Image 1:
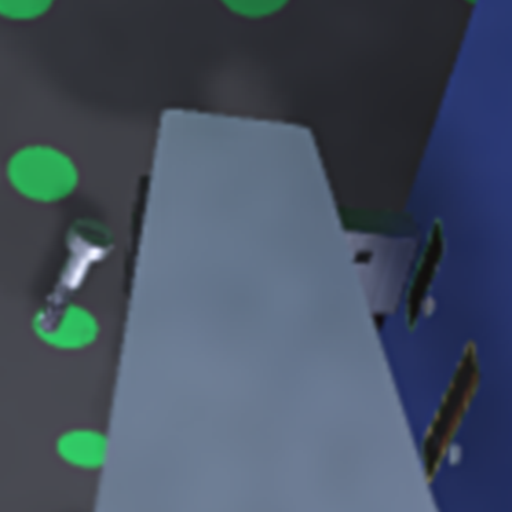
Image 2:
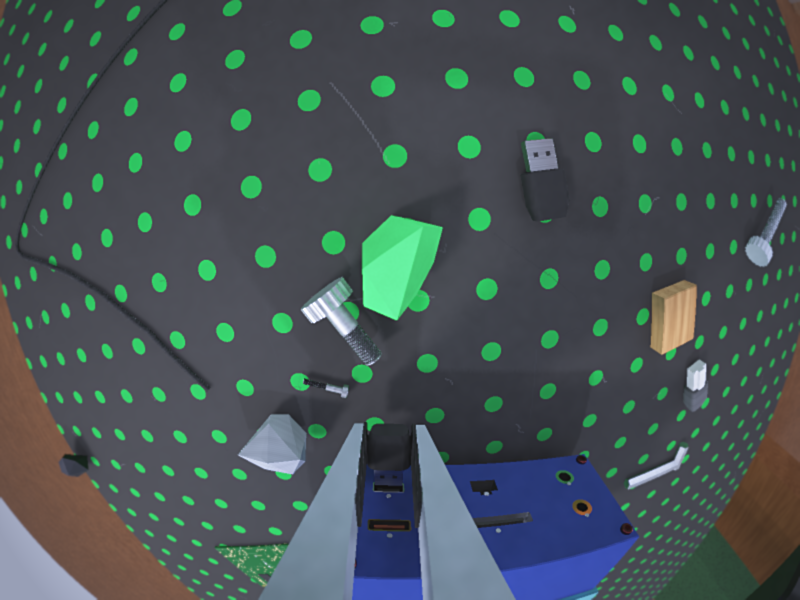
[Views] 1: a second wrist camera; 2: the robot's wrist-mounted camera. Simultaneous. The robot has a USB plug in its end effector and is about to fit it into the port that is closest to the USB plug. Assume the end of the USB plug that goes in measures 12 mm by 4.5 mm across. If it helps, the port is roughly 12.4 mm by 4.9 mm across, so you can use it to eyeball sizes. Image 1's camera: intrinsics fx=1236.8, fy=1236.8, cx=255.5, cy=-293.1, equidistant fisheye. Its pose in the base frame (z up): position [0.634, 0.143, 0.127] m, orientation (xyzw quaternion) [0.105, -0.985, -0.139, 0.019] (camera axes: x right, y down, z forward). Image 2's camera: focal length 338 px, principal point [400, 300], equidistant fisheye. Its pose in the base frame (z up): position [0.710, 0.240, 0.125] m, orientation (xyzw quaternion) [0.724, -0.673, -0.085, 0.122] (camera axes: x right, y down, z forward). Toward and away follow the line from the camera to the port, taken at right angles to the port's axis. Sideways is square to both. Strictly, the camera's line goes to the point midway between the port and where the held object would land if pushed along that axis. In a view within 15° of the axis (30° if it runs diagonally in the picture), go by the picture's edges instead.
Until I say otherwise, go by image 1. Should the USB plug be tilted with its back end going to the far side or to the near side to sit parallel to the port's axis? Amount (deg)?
1.1° to the near side

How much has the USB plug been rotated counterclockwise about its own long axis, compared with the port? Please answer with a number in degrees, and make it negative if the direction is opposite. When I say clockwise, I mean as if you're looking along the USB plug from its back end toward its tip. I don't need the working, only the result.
-1.3

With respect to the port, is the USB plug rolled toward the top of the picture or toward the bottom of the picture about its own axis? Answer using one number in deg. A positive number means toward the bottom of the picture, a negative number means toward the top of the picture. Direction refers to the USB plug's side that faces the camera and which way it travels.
1.3

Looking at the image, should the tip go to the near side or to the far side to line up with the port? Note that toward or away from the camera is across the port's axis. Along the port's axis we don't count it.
near side

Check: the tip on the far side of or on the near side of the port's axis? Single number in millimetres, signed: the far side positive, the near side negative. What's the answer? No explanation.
1.4

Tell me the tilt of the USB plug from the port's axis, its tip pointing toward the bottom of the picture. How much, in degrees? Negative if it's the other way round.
-2.4

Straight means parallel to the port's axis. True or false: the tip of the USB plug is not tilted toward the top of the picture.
False

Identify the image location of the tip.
[406, 264]

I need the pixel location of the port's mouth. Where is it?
[424, 275]

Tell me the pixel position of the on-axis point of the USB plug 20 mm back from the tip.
[227, 247]

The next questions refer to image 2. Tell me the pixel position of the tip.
[388, 481]

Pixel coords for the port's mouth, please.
[388, 487]

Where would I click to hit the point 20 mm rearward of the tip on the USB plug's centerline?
[389, 449]

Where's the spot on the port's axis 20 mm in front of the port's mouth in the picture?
[391, 455]

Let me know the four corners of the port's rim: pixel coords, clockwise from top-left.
[374, 482], [402, 483], [403, 491], [374, 490]

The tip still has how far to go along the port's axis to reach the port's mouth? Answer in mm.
1.9 mm

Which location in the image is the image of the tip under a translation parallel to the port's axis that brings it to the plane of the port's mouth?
[388, 484]

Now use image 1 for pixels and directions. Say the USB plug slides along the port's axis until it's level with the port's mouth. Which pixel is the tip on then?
[422, 266]
